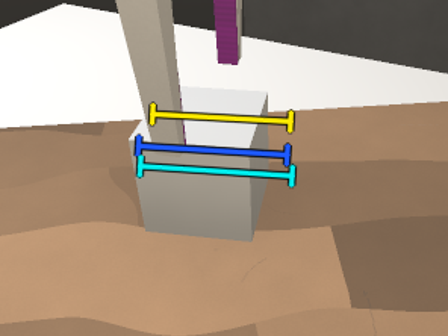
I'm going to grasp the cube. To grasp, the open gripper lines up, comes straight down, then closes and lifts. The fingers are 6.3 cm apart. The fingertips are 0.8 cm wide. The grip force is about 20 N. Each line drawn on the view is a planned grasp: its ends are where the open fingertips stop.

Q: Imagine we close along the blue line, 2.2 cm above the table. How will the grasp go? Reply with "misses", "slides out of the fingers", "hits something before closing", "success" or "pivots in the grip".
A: success
